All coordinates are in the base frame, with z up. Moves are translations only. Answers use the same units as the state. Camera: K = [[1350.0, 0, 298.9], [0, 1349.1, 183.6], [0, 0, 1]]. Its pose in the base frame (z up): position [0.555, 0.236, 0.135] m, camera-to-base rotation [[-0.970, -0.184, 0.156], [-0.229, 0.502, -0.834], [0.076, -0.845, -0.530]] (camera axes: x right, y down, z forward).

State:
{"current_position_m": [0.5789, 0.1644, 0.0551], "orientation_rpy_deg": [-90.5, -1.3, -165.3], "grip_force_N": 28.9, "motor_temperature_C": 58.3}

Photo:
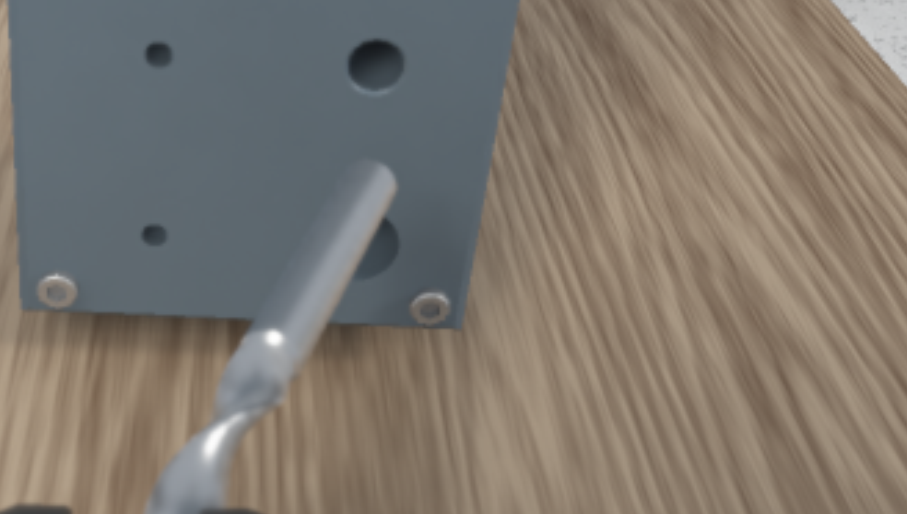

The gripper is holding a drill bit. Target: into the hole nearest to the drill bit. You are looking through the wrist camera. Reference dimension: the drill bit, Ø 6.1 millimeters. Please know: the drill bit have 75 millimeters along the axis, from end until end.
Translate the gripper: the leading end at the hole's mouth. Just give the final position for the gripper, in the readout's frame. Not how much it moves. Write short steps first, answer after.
Now at [0.5789, 0.1644, 0.0551]
Move by [0.0039, -0.0229, 0.0022]
x: 0.5789 + 0.0039 = 0.5828
y: 0.1644 - 0.0229 = 0.1415
z: 0.0551 + 0.0022 = 0.0573
Final answer: [0.5828, 0.1415, 0.0573]

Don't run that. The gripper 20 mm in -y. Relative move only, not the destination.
[0.0000, -0.0200, 0.0000]

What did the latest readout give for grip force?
28.9 N
